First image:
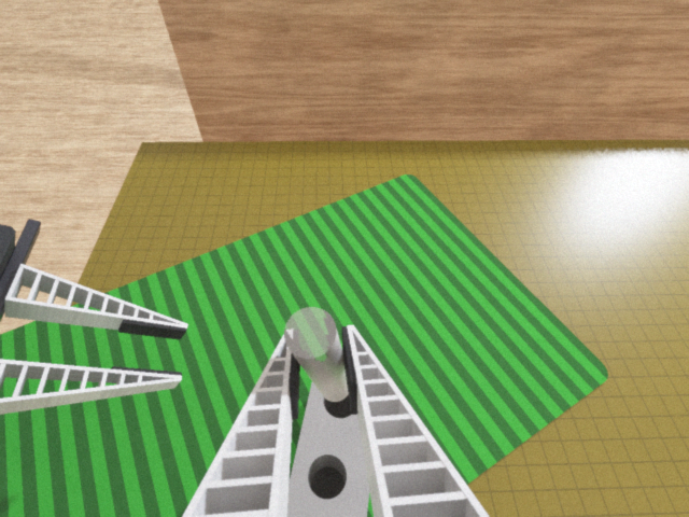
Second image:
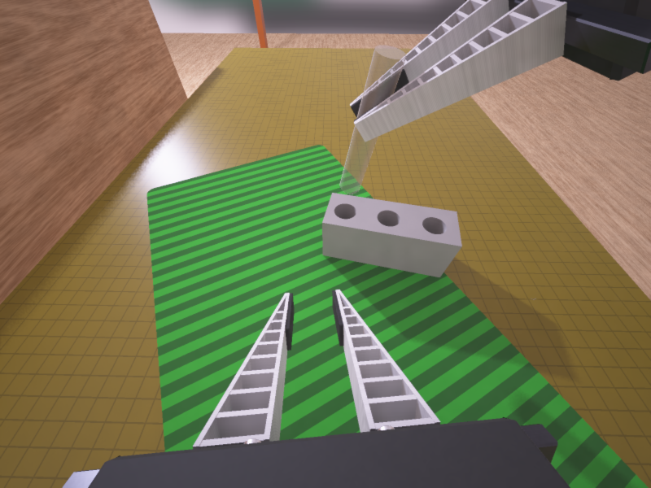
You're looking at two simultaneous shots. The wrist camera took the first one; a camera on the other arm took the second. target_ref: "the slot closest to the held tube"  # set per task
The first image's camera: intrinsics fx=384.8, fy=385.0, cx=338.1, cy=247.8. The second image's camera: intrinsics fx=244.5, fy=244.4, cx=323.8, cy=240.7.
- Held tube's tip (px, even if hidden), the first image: (335,385)
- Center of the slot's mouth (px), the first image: (340,399)
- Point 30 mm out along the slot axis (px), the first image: (341,382)
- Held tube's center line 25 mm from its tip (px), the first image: (330,375)
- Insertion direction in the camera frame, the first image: [-0.01, 0.61, 0.79]
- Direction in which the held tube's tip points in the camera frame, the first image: [0.08, 0.49, 0.87]
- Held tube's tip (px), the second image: (349,187)
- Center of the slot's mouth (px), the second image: (345,211)
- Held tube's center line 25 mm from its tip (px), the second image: (357,161)
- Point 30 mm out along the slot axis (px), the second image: (347,183)
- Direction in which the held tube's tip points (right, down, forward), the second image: [-0.14, 0.55, 0.83]
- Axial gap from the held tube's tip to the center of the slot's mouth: 29 mm
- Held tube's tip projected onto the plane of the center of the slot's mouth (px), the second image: (346,213)
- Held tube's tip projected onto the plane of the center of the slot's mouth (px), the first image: (334,402)

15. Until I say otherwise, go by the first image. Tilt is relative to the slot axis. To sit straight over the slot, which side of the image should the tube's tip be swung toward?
Left

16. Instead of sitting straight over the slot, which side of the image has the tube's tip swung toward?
Right

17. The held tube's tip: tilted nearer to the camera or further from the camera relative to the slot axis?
Further

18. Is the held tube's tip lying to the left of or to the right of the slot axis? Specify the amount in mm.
3 mm left

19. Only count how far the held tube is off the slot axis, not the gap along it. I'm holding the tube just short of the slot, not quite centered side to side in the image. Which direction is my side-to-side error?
Leftward.

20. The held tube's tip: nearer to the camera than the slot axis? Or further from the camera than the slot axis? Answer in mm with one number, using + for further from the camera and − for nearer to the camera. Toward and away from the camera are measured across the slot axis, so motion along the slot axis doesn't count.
-1

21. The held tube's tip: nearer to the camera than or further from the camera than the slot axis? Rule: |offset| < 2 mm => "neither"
neither
